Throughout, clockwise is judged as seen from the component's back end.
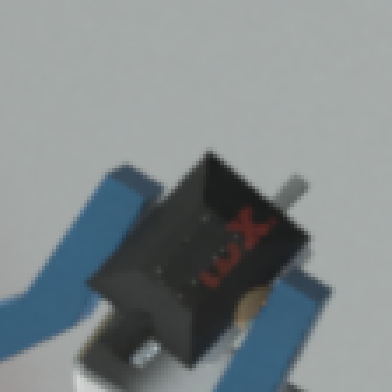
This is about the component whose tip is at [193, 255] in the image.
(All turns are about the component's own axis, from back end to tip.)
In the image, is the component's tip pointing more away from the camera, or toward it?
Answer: Toward
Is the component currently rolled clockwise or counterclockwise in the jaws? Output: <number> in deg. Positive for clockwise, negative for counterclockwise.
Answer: -9
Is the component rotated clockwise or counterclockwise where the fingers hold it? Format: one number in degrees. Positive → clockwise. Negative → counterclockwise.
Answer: -9
